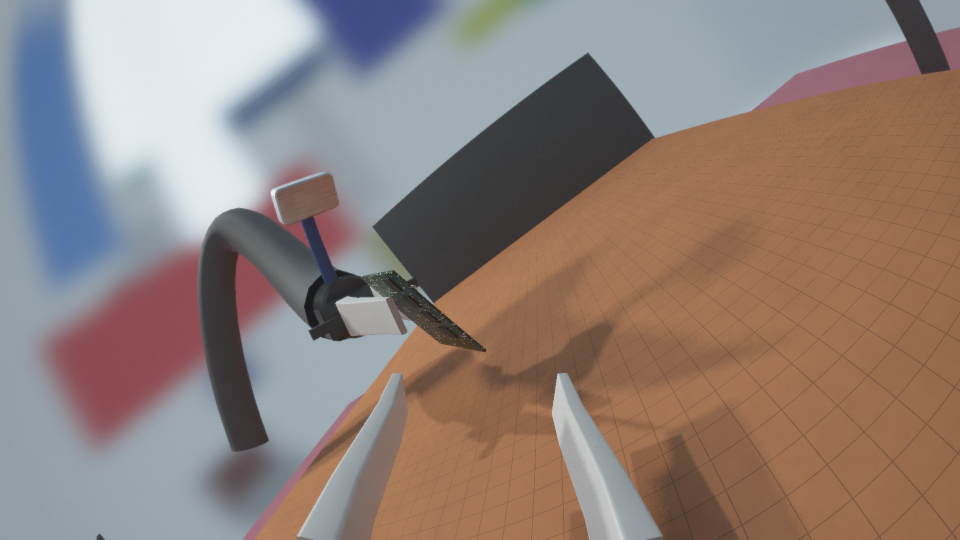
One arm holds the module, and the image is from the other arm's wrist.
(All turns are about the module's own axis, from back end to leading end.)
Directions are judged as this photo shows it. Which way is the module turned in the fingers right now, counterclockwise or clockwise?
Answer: Counterclockwise
